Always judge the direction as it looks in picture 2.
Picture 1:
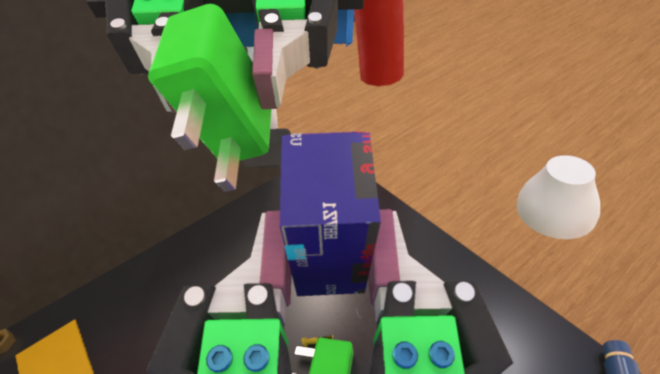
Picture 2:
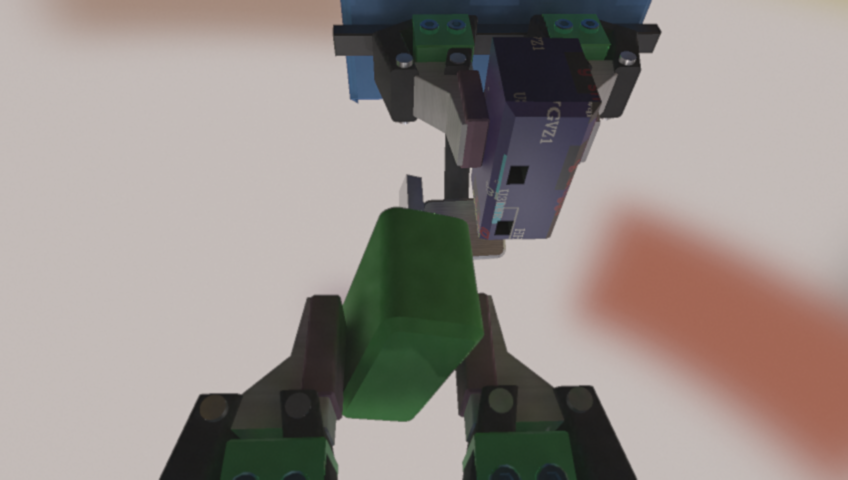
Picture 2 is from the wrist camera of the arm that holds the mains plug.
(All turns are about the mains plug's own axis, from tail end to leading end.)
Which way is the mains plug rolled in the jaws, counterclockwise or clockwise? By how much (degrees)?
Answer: Clockwise, 17 deg
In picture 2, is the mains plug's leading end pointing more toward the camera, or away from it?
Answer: Away
